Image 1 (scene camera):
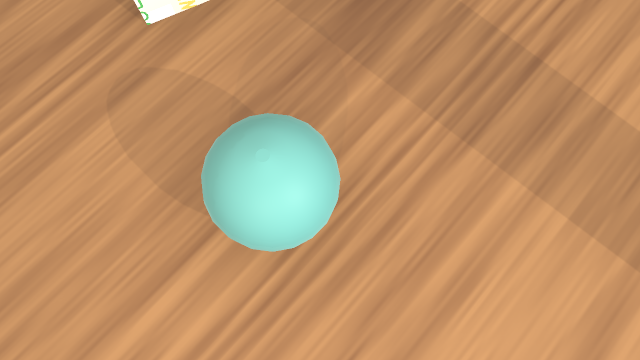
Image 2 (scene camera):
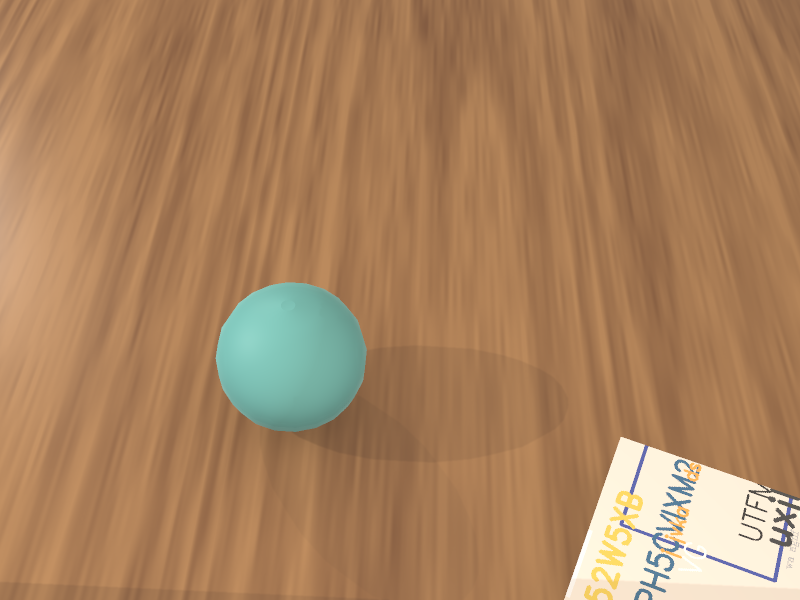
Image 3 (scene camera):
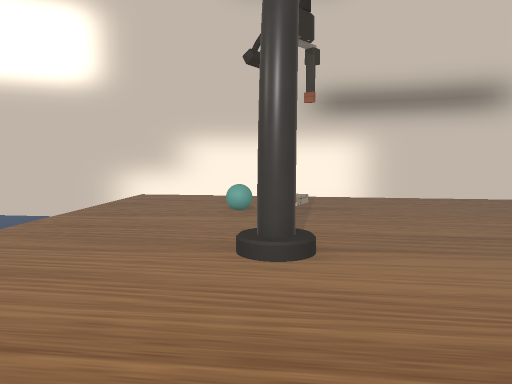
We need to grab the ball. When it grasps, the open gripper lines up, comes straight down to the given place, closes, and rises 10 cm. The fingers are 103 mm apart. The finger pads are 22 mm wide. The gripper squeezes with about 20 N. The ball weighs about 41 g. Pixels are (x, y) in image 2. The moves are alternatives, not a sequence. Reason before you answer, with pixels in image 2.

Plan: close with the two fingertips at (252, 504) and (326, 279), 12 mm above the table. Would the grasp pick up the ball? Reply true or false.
Way in: clear.
The fingers overlap it by 39 mm from their tips.
Width at the pads: 51 mm
Once gripped, the pads press on it head-on.
Weight: about 41 g
Center of mass: (291, 356), 0 mm horizontally from the middle of where it's gripped
The pads can hold that.
Answer: true

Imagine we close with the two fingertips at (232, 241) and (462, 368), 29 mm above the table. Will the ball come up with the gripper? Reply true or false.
Way in: clear.
The fingers overlap it by 15 mm from their tips.
They meet a corner or a slope.
That's too steep for friction to hold.
Answer: false
